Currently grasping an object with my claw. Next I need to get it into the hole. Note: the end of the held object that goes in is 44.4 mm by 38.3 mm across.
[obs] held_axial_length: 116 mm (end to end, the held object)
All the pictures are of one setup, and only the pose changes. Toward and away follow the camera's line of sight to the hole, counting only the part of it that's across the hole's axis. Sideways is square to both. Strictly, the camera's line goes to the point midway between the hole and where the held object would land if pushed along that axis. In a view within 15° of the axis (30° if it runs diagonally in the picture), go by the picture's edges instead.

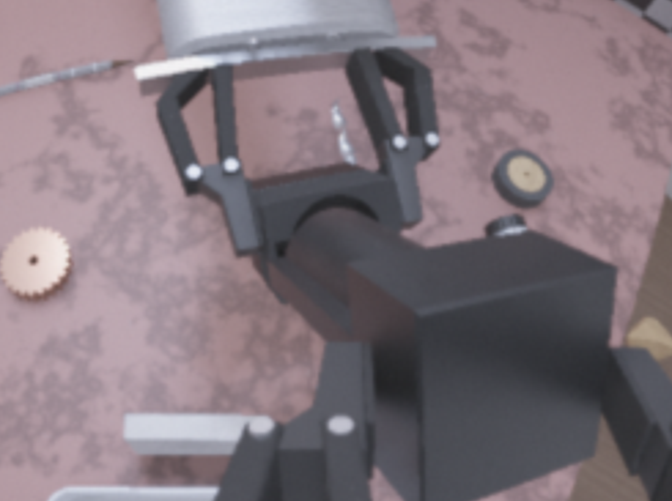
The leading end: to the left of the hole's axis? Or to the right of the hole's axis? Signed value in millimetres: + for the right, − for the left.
-8.9

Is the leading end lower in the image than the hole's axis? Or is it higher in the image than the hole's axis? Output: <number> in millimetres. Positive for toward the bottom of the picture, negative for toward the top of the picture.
+0.1

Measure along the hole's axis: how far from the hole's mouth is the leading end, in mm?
Unclear from this far: probably 0 to 28 mm. A closer look would settle it.

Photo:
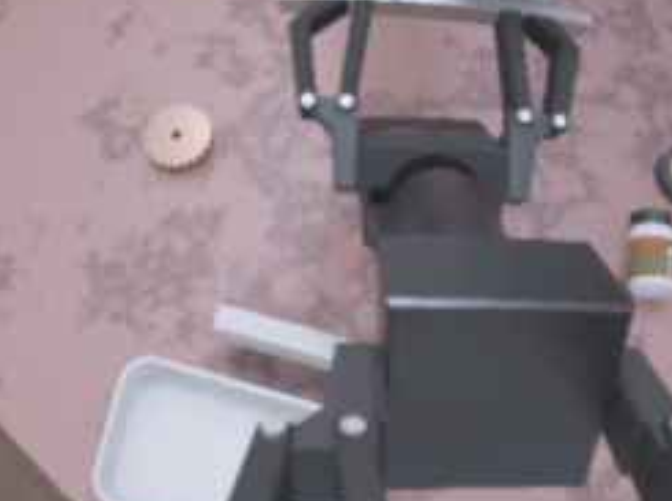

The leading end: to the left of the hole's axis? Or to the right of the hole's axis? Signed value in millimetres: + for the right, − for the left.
0.0

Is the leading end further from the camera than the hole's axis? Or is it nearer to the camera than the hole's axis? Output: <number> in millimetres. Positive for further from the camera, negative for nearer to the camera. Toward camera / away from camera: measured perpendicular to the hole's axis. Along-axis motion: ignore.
0.0

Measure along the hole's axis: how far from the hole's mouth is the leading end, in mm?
Unclear from this far: probably 0 to 21 mm. A closer look would settle it.

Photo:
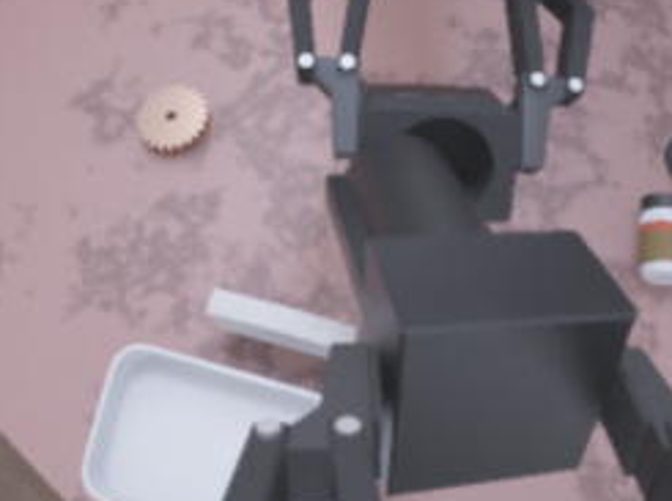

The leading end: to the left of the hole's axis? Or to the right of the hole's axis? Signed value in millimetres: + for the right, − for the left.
-18.0

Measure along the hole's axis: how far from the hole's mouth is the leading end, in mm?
Unclear from this far: probably 0 to 11 mm. A closer look would settle it.

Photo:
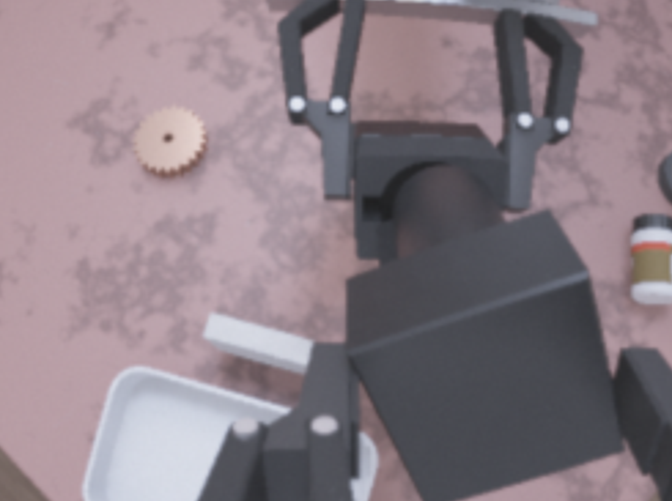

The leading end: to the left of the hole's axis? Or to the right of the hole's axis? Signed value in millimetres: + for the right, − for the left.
+4.6

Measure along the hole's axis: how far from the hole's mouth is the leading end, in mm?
Unclear from this far: probably 0 to 8 mm. A closer look would settle it.
